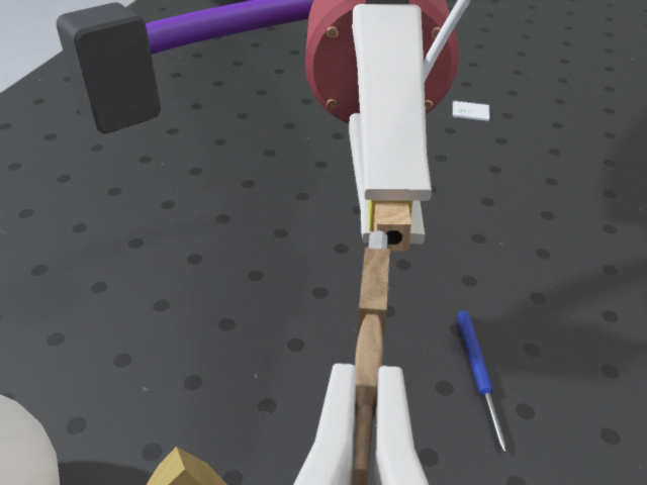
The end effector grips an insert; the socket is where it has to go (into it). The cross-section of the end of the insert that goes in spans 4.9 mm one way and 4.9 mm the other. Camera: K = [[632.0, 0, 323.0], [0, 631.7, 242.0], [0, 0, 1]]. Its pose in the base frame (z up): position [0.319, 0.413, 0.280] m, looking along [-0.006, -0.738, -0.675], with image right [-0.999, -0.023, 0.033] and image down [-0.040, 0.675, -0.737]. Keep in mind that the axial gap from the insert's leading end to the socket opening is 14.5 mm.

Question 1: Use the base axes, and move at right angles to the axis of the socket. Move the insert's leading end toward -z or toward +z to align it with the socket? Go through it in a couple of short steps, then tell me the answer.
Move to the right ≈ 4.2 mm, along [-0.99, -0.01, 0.17]
Move away from the viewer ≈ 11.7 mm, along [-0.17, 0.08, -0.98]
z: 4.2 × 0.17 + 11.7 × -0.98 = -10.8 mm
=> -z
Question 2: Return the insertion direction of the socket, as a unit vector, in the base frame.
[0.00, -1.00, -0.08]
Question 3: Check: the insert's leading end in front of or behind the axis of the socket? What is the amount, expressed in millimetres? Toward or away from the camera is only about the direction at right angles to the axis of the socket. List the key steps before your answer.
Tip at (378, 237), socket at (393, 237)
Gap along the axis ≈ 14.5 mm
Pushed straight in, it lands at (376, 208)
Its miss has a component of 31.2 px toward the viewer
Scale that way ≈ 2.67 px/mm
Offset = 31.2 / 2.67 = 11.7 mm
=> 11.7 mm in front
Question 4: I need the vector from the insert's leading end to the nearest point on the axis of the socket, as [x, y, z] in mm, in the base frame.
[-6.2, 0.9, -10.8]
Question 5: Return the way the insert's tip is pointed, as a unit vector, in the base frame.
[-0.09, -0.99, -0.07]
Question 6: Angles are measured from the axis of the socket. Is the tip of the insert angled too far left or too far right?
Too far right
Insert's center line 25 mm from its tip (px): (373, 299)
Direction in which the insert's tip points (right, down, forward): [0.11, -0.62, 0.78]
